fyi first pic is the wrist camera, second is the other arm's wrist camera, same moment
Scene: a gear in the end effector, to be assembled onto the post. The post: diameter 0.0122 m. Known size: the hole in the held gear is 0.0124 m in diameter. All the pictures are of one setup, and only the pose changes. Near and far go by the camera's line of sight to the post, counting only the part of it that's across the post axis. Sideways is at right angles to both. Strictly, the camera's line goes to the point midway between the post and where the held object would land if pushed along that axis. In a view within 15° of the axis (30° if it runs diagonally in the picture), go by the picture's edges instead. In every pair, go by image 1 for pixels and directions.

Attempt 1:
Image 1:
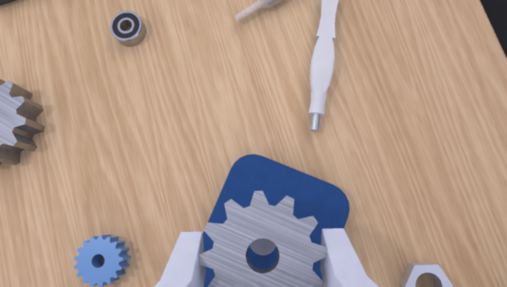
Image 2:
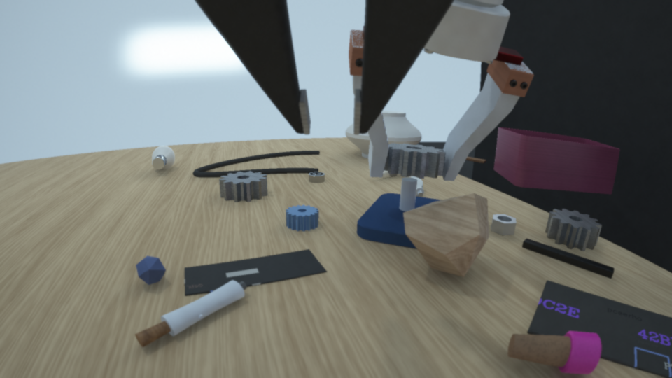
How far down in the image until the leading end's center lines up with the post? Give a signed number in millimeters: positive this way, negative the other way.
-4
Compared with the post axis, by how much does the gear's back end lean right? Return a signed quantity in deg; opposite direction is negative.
2
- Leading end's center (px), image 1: [262, 252]
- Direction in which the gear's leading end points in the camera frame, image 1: [0.02, 0.21, 0.98]

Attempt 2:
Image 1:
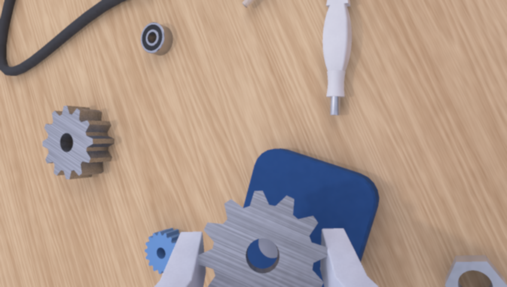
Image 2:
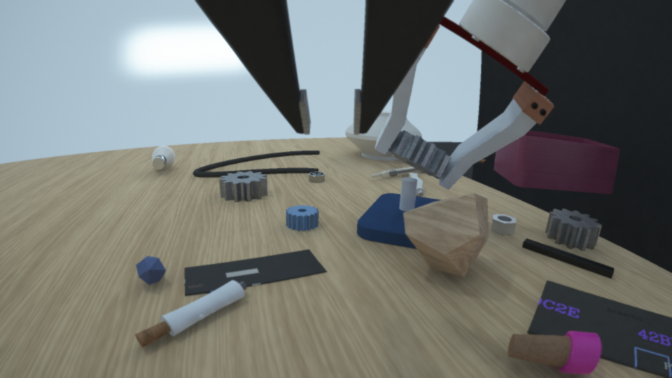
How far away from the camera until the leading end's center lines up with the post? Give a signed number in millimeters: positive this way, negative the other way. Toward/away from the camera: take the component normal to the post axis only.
1
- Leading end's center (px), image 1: [262, 252]
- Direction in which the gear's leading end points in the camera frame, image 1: [0.02, 0.21, 0.98]

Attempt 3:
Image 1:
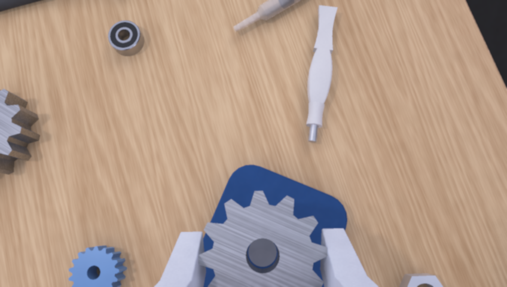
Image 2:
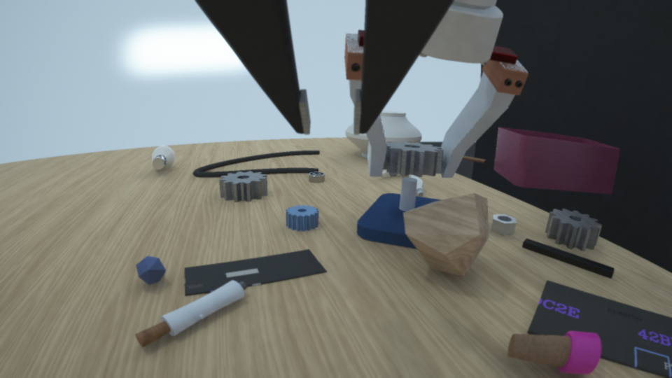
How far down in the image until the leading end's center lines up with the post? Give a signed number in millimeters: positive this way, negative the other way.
0
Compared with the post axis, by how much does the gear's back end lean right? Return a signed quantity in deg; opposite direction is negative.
0
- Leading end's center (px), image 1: [262, 252]
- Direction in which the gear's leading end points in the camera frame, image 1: [0.02, 0.21, 0.98]

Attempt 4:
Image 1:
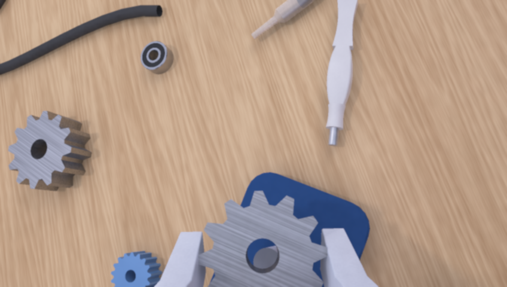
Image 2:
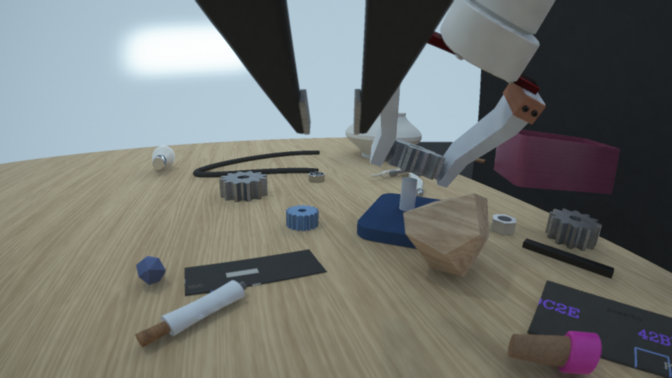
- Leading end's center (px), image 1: [262, 252]
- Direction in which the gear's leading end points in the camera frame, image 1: [0.02, 0.21, 0.98]

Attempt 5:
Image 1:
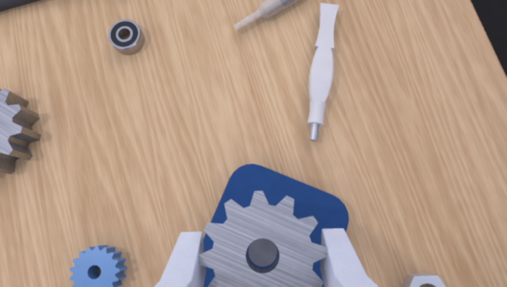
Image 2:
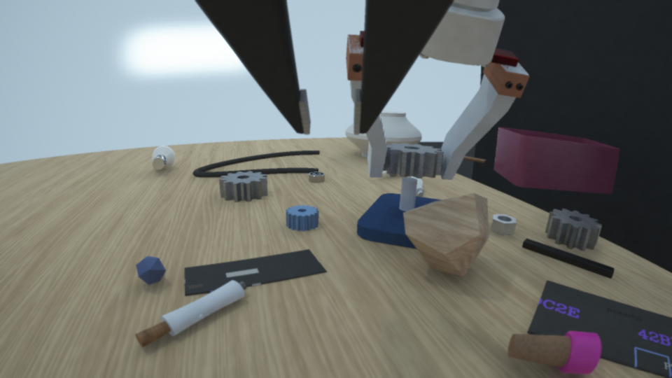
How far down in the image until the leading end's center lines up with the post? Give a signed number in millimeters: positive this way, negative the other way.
0
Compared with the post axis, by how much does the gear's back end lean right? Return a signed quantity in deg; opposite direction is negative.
1
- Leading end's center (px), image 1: [262, 252]
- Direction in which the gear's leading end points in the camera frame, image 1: [0.02, 0.21, 0.98]

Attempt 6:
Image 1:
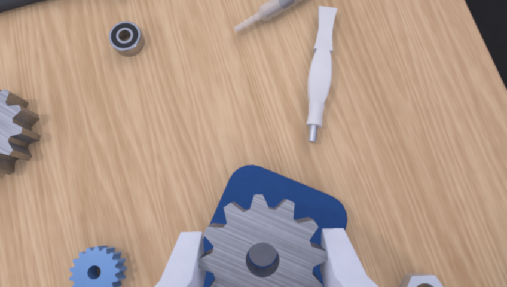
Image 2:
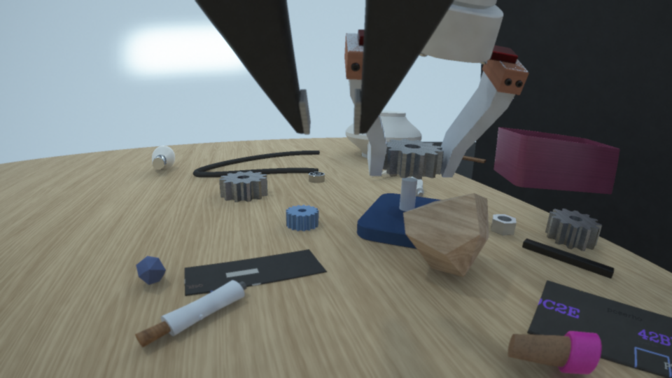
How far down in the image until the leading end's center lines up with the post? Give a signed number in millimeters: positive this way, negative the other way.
0
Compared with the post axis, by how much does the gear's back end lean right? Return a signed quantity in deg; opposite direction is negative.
0
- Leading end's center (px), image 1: [262, 252]
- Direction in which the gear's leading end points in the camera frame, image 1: [0.02, 0.12, 0.99]
